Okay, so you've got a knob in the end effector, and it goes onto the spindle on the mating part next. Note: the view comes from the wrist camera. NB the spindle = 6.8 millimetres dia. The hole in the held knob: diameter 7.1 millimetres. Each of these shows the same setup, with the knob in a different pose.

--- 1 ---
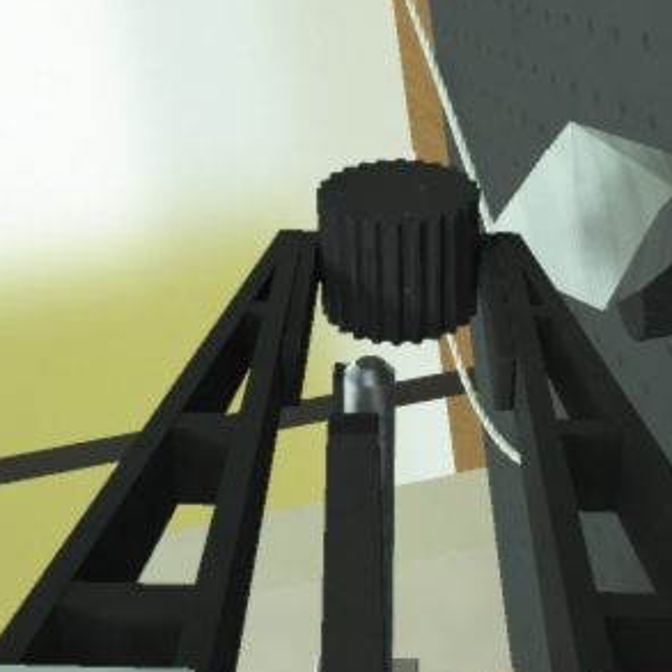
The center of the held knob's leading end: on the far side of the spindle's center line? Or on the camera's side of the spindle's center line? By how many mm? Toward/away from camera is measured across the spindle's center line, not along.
far side, 3.5 mm

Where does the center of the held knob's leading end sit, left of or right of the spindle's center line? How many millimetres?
right, 3.8 mm

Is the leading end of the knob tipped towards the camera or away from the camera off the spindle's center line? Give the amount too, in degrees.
away, 1.8°

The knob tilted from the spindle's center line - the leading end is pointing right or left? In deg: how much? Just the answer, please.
right, 1.5°

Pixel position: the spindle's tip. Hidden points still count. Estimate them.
(370, 362)

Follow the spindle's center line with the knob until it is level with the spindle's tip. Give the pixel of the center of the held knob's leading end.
(399, 349)

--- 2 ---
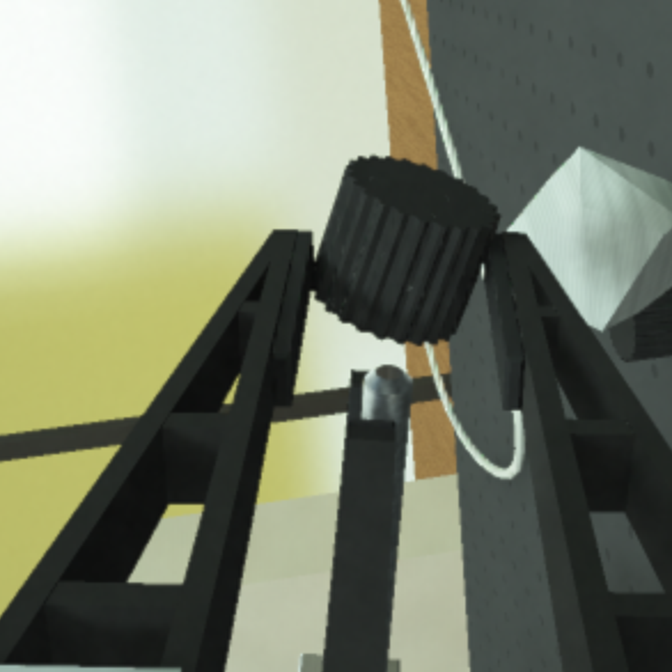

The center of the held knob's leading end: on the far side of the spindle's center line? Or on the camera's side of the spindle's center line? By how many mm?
camera's side, 1.6 mm

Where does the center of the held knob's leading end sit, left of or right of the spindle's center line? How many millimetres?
left, 1.5 mm

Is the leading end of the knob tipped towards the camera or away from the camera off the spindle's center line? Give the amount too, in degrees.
towards, 1.3°

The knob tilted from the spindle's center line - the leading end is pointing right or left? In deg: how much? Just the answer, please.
left, 14.0°

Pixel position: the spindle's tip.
(389, 372)

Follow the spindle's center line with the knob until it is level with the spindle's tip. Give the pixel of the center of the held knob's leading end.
(377, 377)

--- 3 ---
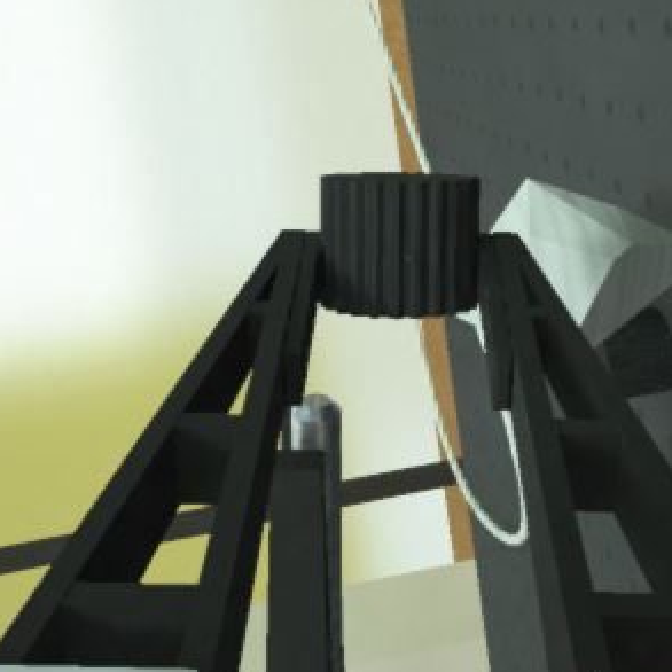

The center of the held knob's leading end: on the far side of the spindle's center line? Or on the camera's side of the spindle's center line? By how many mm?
camera's side, 0.5 mm

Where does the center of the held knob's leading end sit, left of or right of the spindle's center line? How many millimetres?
right, 11.0 mm

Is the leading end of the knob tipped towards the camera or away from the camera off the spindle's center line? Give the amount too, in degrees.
towards, 13.3°

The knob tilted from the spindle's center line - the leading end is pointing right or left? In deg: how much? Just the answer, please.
left, 0.4°

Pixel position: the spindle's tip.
(316, 400)

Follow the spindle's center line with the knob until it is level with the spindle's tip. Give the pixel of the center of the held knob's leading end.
(397, 402)
